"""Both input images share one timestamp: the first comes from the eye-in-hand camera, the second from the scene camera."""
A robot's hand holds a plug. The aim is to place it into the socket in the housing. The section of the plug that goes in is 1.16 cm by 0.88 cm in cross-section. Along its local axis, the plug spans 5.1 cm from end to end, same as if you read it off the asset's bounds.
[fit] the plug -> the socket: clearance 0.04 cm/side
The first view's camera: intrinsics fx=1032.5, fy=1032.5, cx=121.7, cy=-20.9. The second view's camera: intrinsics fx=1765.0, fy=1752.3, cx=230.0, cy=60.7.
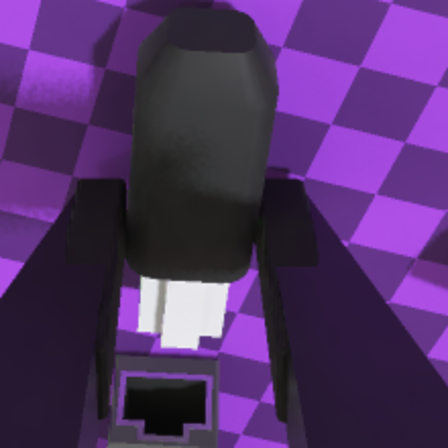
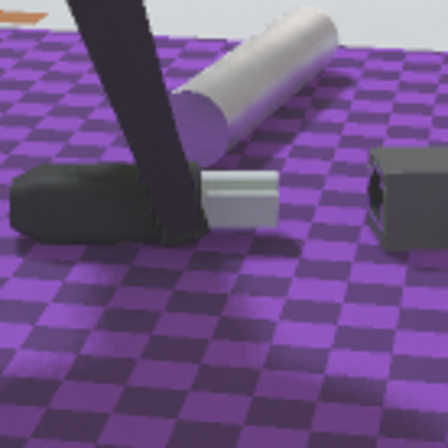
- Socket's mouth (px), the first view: (165,399)
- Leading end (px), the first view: (179,315)
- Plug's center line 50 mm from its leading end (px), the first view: (210,36)
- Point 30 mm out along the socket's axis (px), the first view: (161,267)
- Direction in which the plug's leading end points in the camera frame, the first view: [-0.04, 0.83, 0.56]
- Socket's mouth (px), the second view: (375,198)
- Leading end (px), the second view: (277,201)
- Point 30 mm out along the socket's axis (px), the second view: (220,202)
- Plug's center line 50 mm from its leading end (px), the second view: (16,202)
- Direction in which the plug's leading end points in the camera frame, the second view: [1.00, 0.00, 0.04]
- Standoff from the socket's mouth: 18.7 mm
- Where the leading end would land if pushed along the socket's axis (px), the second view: (373,199)
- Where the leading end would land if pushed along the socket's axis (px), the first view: (180,394)
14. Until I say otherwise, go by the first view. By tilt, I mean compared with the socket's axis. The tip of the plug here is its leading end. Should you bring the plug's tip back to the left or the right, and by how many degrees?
The right, 5°
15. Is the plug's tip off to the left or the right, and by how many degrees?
The left, 5°
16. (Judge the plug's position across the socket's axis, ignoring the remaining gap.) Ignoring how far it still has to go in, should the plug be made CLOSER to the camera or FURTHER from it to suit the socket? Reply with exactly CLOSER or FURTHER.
CLOSER
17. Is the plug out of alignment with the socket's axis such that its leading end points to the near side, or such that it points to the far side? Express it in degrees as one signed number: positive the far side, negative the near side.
0
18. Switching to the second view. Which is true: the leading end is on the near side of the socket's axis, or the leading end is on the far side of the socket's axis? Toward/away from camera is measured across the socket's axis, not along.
Far side
